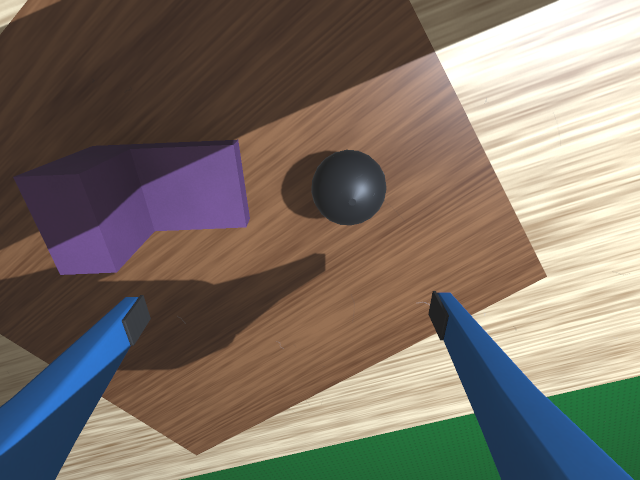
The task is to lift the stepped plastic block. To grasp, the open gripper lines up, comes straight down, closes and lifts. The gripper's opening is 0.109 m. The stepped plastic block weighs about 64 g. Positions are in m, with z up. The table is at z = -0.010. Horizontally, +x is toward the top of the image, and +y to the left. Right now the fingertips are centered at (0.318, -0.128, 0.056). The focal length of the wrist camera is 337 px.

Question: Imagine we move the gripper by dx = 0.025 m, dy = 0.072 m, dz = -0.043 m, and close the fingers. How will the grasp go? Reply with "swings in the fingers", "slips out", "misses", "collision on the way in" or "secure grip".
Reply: secure grip

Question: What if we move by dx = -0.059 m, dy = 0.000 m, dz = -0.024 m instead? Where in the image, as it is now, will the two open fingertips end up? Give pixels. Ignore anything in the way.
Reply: (194, 364) and (399, 360)

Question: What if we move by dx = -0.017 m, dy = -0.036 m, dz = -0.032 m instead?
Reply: (257, 291) and (477, 288)

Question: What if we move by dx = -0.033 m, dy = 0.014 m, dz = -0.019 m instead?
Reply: (152, 337) and (379, 333)

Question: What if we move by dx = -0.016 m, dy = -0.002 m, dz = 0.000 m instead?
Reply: (161, 338) and (428, 333)

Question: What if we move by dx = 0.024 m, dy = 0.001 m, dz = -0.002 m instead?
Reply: (130, 251) and (436, 247)

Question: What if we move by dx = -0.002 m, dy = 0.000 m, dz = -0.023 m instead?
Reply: (170, 276) and (413, 273)

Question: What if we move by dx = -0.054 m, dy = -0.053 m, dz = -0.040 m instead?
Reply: (296, 334) and (486, 331)
